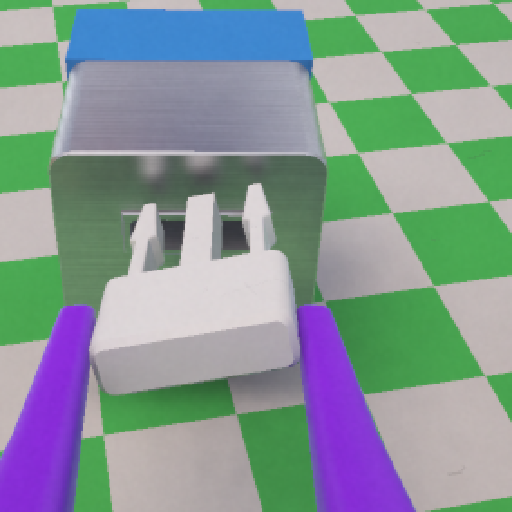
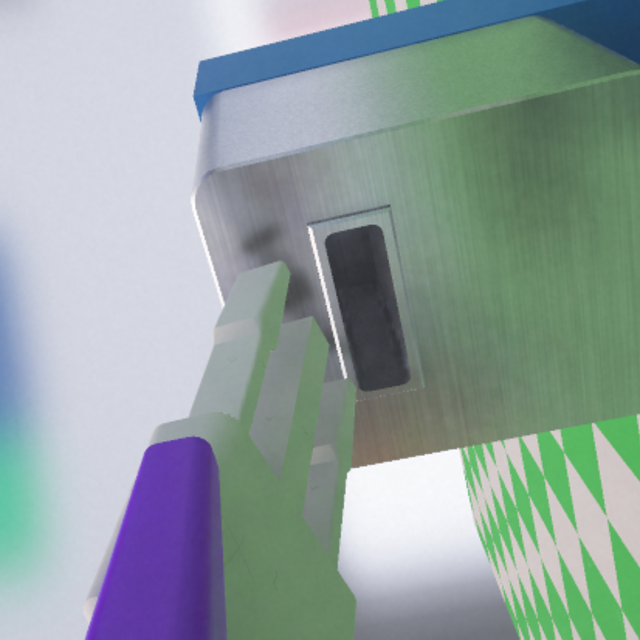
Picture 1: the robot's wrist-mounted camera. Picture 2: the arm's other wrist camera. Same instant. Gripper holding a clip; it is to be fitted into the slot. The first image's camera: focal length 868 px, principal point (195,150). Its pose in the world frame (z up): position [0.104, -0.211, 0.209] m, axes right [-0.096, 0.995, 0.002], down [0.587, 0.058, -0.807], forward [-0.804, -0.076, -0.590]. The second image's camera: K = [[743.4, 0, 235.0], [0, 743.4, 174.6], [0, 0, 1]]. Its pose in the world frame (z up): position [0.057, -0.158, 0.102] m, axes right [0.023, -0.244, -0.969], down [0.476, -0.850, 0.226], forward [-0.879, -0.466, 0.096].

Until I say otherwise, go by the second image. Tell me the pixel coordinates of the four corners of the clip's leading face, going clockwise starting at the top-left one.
(237,274), (282,259), (357,390), (313,400)
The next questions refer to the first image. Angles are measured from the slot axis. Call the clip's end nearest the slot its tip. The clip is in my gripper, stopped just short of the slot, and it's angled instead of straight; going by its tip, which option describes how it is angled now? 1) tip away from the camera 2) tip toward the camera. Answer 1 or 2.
1
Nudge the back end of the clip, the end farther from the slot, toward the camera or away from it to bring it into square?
Away from it
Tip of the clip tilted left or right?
Right
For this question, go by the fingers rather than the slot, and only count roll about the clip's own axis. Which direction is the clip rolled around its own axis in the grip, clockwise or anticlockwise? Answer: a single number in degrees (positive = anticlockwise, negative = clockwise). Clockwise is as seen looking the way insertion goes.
13
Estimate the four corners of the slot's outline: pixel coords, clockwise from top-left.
(129,220), (263,220), (261,249), (131,249)
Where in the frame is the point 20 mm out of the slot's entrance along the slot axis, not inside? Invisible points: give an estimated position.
(196,313)
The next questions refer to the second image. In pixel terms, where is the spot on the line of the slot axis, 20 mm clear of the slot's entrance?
(401,419)
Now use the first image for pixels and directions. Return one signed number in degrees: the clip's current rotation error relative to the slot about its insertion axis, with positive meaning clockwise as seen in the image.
-14
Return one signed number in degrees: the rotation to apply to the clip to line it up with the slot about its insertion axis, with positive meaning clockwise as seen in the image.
14
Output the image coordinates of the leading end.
(205,209)
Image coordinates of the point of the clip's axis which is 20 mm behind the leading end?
(200,266)
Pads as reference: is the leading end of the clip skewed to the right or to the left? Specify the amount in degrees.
right, 3°
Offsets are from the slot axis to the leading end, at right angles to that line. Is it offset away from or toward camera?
Toward
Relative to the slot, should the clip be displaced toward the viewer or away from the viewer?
Away from the viewer
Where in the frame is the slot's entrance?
(196,235)
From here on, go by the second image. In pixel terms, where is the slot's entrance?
(369,312)
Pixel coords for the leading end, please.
(298,334)
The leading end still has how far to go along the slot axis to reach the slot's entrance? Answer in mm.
4 mm
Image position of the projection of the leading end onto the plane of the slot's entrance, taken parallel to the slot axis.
(296,317)
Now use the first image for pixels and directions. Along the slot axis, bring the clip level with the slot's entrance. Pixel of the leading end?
(205,196)
